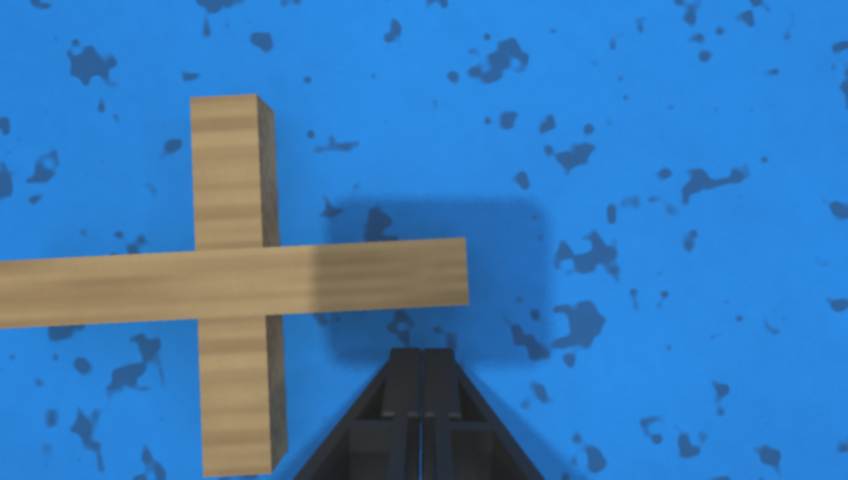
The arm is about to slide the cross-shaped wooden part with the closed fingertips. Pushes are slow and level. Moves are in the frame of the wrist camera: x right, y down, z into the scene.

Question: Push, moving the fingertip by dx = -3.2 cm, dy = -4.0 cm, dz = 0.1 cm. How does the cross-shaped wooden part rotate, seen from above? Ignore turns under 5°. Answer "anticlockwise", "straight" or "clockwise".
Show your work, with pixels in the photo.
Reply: The push goes from (421, 376) to (284, 201).
In the photo, it goes mostly up.
The center of mass is at (241, 281).
The push's line passes right of the center of mass.
Pushing up, right of the center of mass, turns it counterclockwise.
Answer: anticlockwise

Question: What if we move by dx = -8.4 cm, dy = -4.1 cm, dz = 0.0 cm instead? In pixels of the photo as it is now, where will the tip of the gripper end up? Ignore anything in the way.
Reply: (58, 195)

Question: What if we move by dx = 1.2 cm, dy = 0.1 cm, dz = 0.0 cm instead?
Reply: (474, 380)

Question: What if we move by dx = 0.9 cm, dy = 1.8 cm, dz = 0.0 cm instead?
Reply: (459, 454)
